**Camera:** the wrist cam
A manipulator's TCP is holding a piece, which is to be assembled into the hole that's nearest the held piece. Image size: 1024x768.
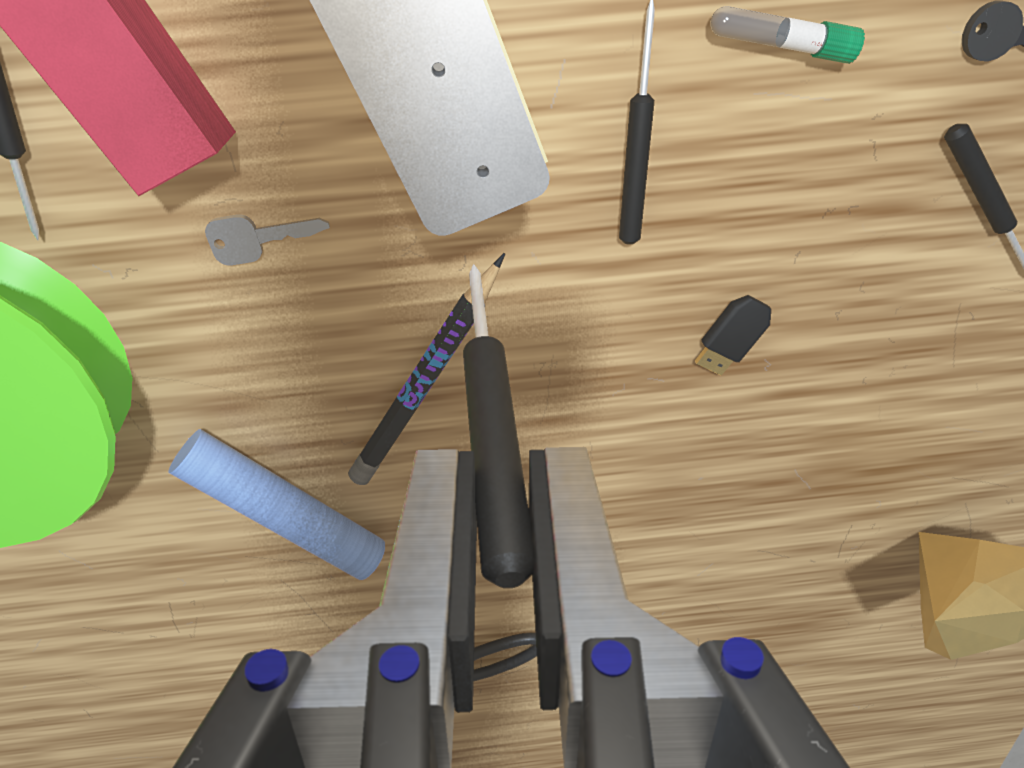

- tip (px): (473, 265)
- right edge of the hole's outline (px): (488, 171)
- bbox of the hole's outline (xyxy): [477, 165, 488, 177]
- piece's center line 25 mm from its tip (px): (481, 330)
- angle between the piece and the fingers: 10 deg
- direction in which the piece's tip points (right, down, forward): [-0.10, -0.67, 0.73]
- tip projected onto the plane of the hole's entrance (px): (467, 199)
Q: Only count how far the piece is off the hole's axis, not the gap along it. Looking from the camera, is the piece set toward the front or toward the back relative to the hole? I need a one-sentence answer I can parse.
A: It is set toward the back.
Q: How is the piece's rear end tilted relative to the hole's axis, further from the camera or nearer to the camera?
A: further
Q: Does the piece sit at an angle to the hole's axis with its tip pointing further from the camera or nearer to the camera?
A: nearer
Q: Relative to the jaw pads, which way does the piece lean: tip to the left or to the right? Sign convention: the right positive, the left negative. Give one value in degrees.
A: -4
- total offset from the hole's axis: 9 mm
